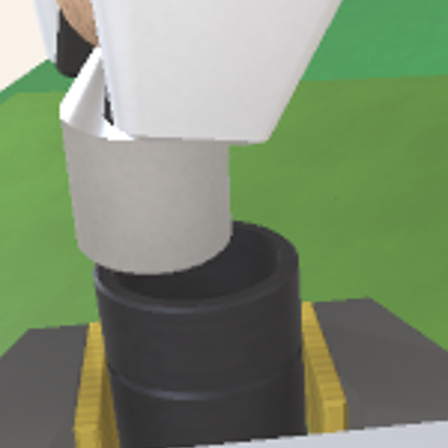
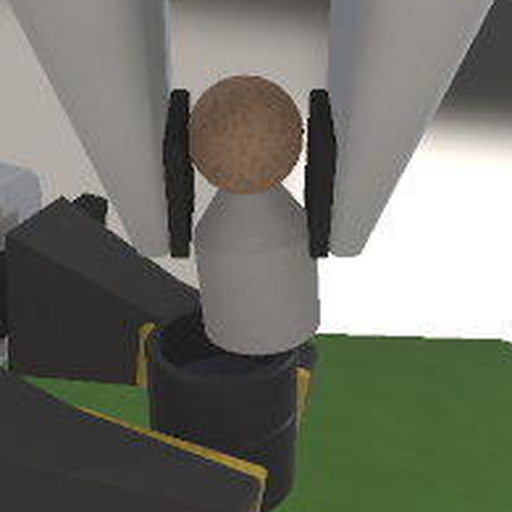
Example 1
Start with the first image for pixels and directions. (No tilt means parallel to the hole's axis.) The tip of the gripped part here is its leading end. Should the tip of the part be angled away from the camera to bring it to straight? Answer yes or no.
no
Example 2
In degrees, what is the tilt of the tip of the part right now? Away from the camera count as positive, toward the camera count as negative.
+4.8°
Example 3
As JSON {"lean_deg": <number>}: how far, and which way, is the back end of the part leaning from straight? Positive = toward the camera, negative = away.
{"lean_deg": 4.8}
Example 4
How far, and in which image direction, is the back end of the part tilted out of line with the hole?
1.8° to the right
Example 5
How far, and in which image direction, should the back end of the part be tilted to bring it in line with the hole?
1.8° to the left
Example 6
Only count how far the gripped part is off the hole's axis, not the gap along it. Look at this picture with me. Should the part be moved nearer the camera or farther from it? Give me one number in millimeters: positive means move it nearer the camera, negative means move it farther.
+4.7 mm
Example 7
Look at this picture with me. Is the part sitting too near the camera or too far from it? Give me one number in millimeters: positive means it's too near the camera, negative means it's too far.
-4.7 mm
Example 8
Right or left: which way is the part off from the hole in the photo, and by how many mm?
Left, 3.9 mm
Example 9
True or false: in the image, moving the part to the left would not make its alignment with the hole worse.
False
